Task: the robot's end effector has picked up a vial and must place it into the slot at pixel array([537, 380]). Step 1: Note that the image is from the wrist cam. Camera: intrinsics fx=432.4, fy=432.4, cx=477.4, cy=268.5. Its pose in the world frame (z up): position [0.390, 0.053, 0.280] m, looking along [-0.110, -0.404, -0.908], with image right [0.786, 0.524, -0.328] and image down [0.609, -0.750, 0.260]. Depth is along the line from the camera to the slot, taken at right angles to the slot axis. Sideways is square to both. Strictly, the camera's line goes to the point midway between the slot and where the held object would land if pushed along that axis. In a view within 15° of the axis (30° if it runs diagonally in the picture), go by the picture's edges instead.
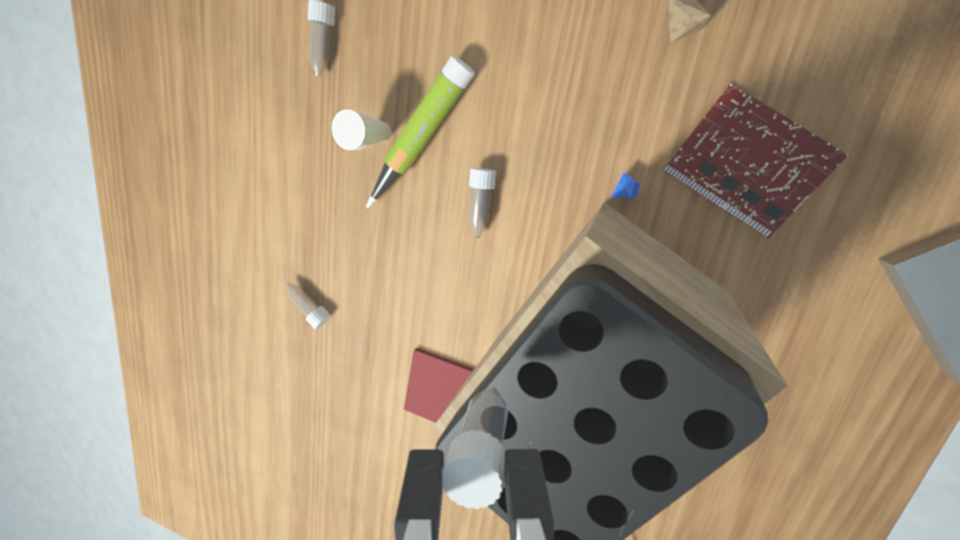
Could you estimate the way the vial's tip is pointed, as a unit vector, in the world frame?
[-0.15, -0.09, -0.98]
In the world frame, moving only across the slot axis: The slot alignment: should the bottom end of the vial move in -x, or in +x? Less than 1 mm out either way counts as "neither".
+x
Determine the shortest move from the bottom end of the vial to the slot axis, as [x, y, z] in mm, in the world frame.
[11.8, 6.6, 0.0]
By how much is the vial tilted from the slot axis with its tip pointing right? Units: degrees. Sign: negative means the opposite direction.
-9
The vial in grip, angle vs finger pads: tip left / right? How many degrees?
Right, 10°
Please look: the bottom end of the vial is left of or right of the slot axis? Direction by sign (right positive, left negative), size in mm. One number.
-13
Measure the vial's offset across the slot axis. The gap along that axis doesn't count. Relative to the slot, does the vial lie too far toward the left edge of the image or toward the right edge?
It lies too far toward the left edge.
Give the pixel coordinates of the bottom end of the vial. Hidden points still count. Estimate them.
(492, 390)
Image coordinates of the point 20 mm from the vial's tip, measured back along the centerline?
(484, 424)
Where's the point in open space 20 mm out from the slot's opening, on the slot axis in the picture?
(525, 409)
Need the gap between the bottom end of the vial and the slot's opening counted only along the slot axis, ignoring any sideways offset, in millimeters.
14 mm
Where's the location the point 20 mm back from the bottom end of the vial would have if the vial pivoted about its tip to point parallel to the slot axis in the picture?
(473, 422)
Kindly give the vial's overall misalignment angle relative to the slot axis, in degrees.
10°
